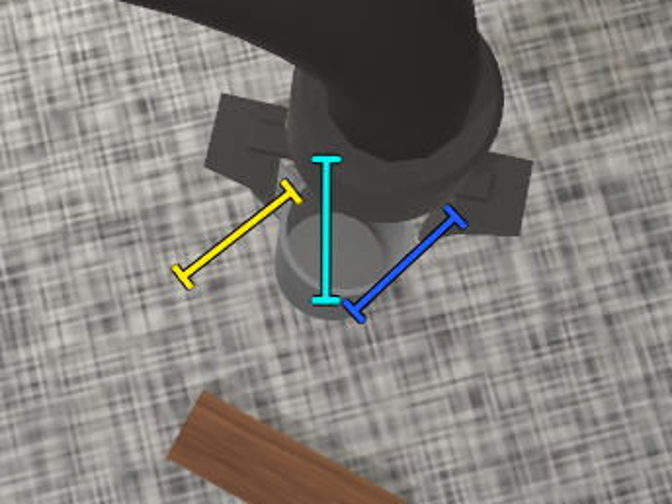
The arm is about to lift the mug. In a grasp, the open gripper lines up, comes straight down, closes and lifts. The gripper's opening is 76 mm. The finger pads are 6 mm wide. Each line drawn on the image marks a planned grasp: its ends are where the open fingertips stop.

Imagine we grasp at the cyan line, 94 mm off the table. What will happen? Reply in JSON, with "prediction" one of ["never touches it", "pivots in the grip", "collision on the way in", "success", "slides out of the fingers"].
{"prediction": "success"}
